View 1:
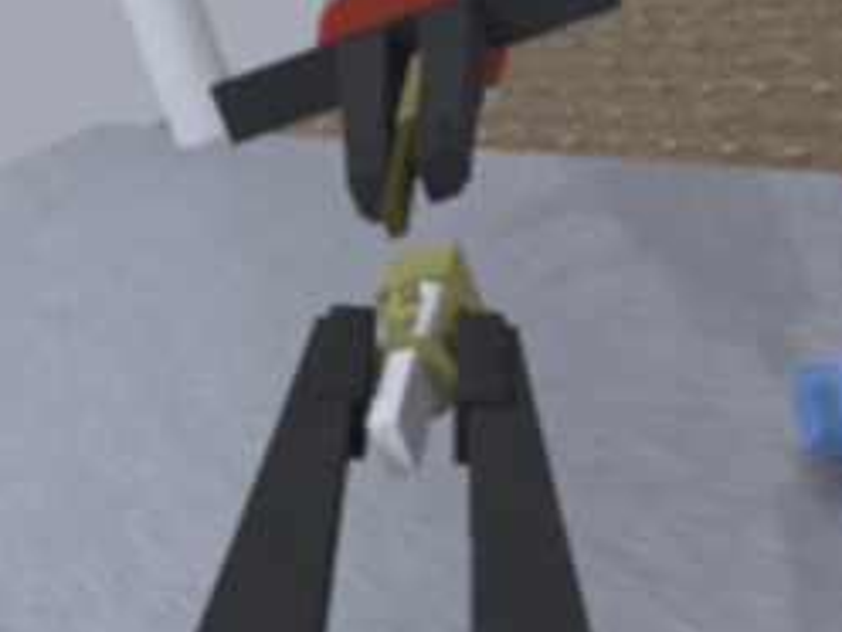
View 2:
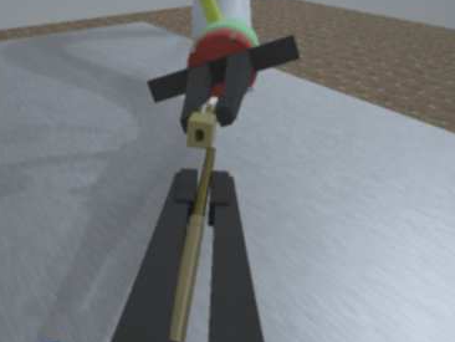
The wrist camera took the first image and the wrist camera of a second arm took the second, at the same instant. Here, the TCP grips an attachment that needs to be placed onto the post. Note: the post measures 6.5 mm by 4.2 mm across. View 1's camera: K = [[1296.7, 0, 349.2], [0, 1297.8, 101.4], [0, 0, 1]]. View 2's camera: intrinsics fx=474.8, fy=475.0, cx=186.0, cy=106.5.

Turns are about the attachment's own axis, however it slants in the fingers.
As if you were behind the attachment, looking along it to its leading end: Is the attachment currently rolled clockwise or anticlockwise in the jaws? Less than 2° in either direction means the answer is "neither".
Anticlockwise

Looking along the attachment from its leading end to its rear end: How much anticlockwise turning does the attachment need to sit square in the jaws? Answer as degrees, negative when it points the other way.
22

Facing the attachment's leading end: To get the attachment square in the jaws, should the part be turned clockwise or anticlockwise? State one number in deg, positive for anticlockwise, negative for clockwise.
22

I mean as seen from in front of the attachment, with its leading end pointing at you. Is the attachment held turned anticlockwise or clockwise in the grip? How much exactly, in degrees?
Clockwise, 22°

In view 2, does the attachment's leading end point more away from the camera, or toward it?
Toward
